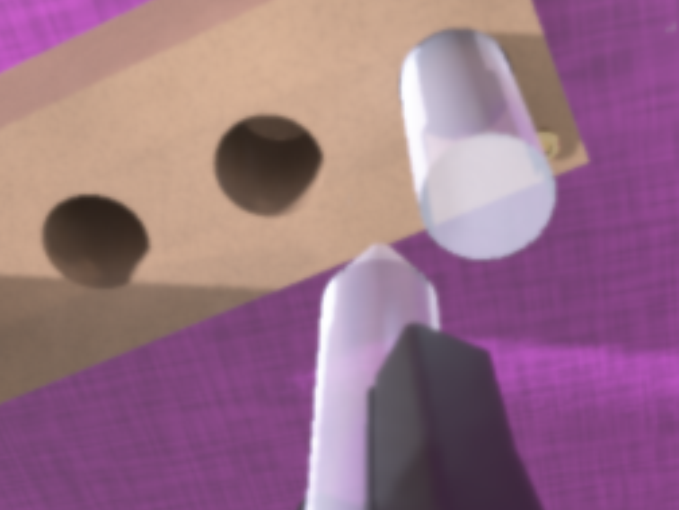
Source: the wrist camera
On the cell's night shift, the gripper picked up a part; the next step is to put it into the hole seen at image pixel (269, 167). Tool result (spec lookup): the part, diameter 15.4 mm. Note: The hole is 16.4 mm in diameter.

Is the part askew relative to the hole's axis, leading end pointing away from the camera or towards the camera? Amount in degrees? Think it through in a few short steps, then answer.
Leading end at (380, 255)
20 mm back along its center line: (380, 333)
If it were straight, that would be at (385, 328)
The difference has a component of 5.6 px away from the camera
At about 6.46 px/mm, that's 5.6 / 6.46 = 0.9 mm
Its rear end leans asin(0.9 / 20) = 3° that way, so its leading end points towards the camera
Answer: towards, 3°
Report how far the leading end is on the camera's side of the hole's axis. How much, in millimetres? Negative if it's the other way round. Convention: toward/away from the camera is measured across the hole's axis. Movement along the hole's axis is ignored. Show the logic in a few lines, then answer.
Leading end at (380, 255), hole at (269, 167)
Gap along the axis ≈ 8.2 mm
Pushed straight in, it lands at (378, 229)
Its miss has a component of 59.2 px away from the camera
Scale that way ≈ 6.08 px/mm
Offset = 59.2 / 6.08 = 9.7 mm
Answer: -9.7
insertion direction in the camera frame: [-0.03, -0.55, 0.84]
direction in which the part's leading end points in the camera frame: [0.00, -0.58, 0.81]
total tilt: 3°
